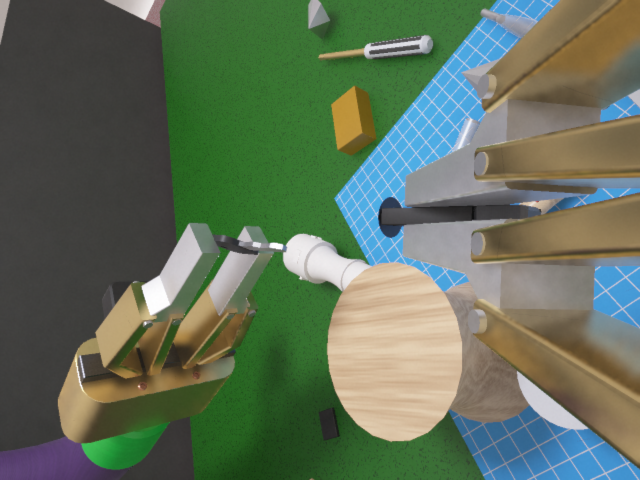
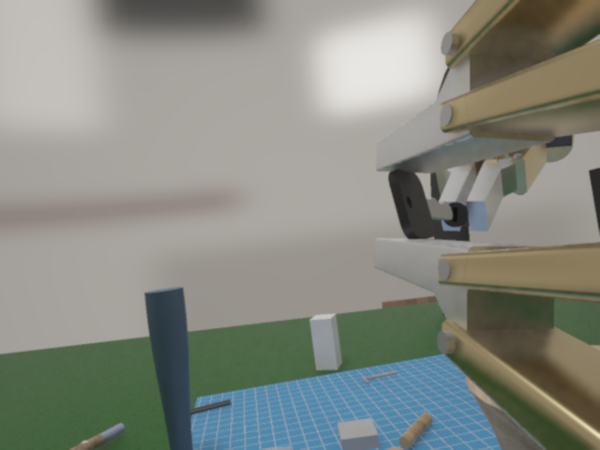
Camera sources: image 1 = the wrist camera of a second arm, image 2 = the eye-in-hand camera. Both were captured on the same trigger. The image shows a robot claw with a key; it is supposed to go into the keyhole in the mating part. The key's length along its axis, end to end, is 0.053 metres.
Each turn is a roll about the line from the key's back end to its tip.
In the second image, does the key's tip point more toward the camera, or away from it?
away
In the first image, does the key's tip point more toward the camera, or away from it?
toward
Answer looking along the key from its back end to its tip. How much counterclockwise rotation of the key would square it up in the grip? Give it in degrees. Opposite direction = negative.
-17
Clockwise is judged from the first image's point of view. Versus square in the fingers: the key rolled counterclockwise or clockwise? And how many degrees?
17° clockwise
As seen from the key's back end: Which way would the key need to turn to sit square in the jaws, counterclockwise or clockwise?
clockwise
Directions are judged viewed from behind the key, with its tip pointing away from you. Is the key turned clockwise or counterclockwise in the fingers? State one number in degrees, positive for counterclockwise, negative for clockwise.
17
